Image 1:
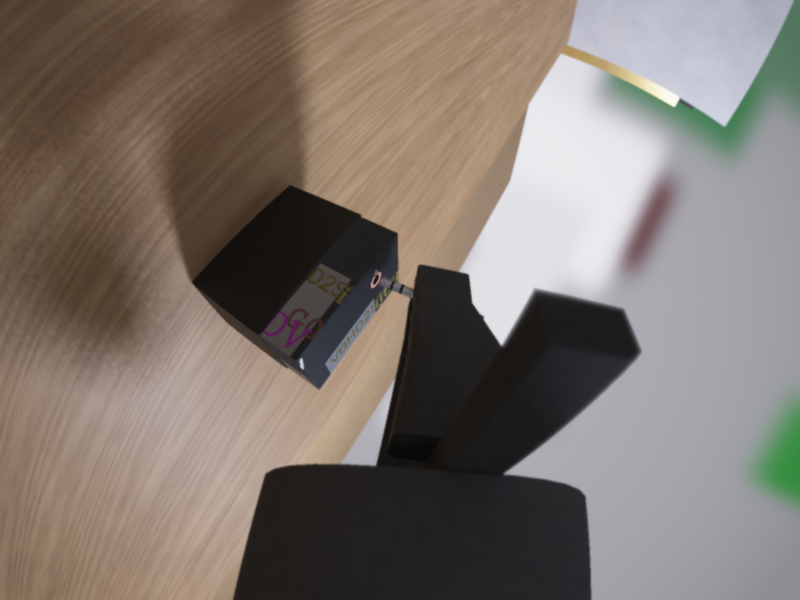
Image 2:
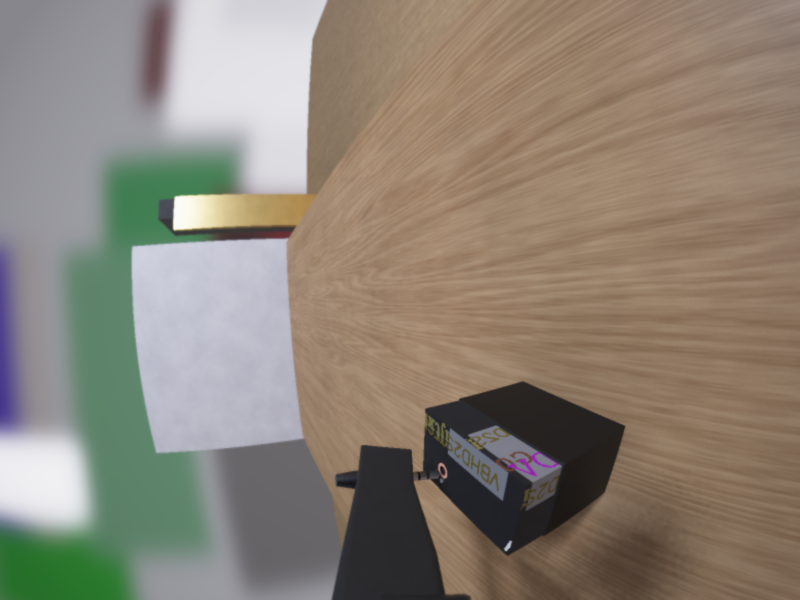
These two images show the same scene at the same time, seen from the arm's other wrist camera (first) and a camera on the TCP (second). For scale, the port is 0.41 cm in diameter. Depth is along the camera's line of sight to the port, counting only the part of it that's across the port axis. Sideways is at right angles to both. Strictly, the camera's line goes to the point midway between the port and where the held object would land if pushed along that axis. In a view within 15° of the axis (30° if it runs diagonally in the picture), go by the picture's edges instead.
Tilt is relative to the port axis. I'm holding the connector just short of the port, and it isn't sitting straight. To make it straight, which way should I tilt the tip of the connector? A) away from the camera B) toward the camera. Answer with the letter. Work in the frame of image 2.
A

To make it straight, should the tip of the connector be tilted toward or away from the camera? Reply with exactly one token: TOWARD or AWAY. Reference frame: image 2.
AWAY

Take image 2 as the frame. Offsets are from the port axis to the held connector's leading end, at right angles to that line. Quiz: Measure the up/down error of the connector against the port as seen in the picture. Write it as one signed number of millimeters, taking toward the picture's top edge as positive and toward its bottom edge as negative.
-0.6 mm

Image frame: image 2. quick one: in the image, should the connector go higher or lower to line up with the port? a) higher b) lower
a

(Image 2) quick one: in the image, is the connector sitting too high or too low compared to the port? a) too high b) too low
b

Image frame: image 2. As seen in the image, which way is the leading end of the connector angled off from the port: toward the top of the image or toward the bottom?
bottom

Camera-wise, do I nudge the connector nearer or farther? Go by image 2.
nearer

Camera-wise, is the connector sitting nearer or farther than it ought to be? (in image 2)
farther
